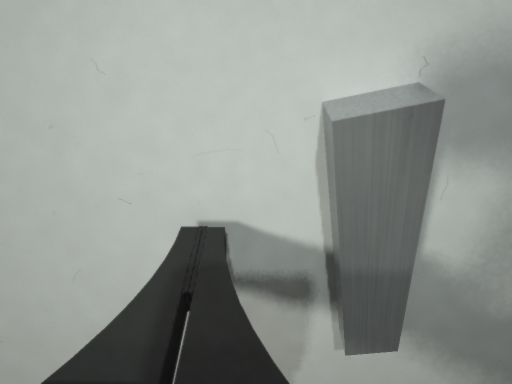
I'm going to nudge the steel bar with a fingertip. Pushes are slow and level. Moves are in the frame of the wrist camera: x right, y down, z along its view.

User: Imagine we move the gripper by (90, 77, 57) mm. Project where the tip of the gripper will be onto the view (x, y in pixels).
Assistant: (375, 351)

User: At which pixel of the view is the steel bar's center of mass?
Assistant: (370, 261)

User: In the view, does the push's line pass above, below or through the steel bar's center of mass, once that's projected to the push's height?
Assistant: Below it

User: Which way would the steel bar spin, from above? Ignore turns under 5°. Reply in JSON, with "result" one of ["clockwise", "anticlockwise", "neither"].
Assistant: {"result": "anticlockwise"}
